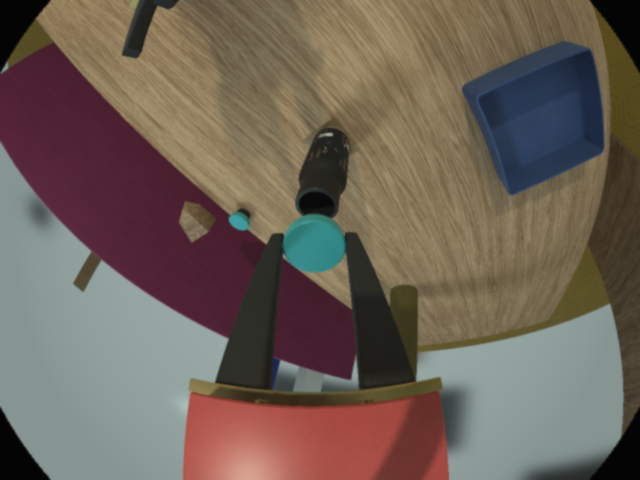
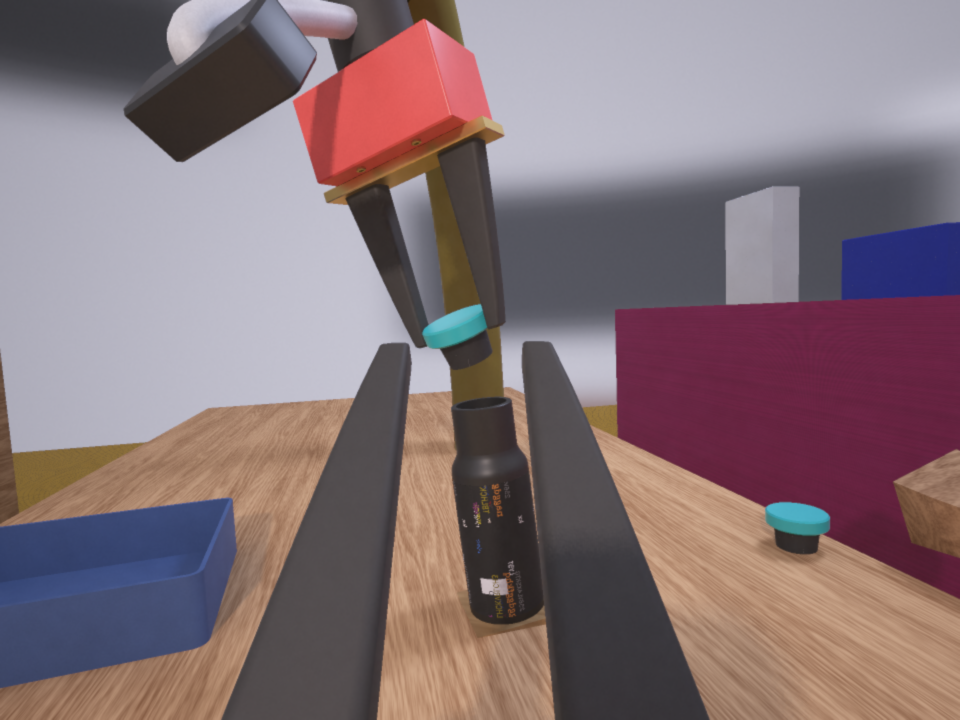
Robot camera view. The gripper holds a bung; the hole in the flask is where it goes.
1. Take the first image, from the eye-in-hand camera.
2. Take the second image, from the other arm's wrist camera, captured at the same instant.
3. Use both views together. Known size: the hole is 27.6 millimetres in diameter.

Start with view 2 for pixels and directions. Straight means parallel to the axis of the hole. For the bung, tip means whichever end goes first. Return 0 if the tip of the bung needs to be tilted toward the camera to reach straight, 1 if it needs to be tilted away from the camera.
0
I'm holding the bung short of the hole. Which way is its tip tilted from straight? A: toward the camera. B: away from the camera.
B
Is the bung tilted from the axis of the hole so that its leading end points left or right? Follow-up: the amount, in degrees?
14.8° right
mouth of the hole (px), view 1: [316, 206]
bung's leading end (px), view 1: [314, 229]
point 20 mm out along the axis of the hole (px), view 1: [312, 224]
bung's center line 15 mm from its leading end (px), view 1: [314, 241]
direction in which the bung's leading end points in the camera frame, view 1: [-0.01, -0.53, 0.85]
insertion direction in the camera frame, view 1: [0.13, -0.74, 0.66]
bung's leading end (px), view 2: [471, 359]
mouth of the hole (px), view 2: [481, 403]
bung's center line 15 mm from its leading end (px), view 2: [460, 334]
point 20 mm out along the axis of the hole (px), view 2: [476, 366]
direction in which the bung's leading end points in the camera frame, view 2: [0.37, 0.89, 0.28]
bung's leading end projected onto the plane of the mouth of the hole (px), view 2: [477, 403]
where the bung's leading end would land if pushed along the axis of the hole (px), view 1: [319, 206]
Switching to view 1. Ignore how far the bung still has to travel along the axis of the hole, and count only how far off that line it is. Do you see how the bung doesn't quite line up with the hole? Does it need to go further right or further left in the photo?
It needs to go further left.
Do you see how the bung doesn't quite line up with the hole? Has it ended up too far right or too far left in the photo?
It's ended up too far right.
